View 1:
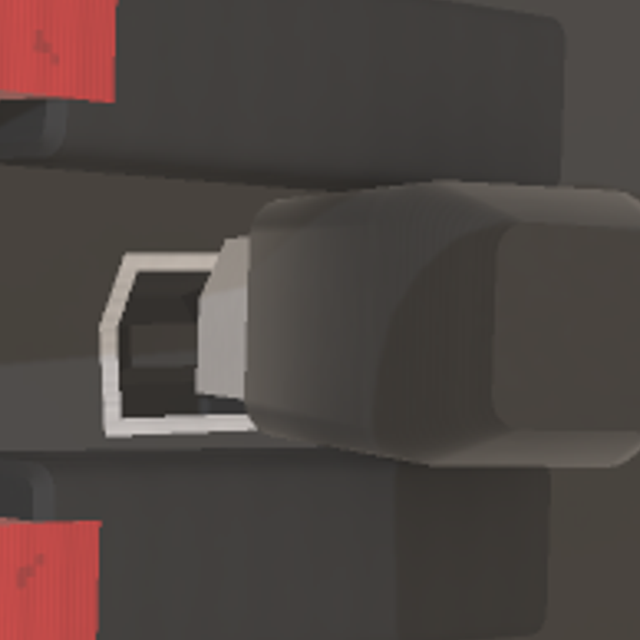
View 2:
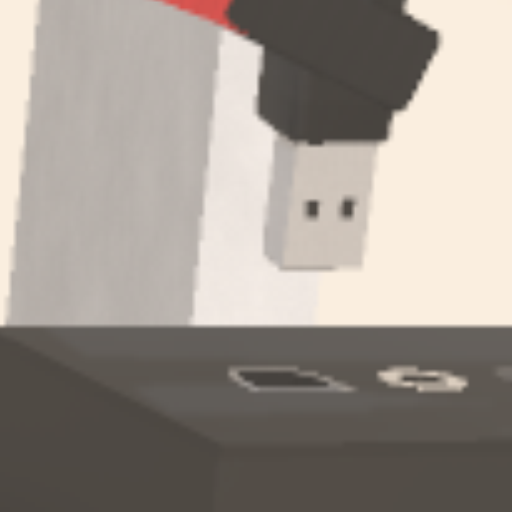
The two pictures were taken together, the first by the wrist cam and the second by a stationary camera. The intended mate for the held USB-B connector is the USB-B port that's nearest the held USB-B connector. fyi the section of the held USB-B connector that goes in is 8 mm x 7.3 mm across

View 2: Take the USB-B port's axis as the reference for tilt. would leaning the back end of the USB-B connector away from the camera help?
yes
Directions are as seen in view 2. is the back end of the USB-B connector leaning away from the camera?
no
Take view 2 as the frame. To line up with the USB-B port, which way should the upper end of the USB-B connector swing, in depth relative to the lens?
Away from the lens
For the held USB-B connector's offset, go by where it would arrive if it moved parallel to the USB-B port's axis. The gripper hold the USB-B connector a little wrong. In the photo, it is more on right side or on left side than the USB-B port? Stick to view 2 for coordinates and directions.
Right side
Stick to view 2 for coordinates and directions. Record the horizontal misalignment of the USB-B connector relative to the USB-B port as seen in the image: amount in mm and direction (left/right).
0.8 mm right
